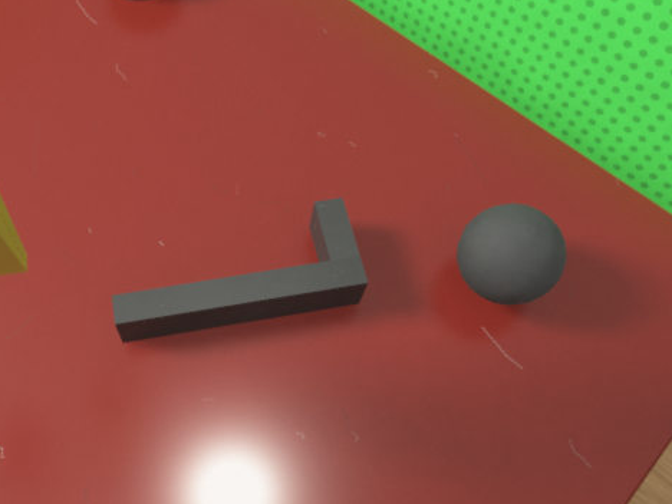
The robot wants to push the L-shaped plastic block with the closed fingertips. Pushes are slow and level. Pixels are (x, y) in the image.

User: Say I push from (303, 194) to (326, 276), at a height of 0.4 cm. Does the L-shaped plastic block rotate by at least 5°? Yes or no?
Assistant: Yes
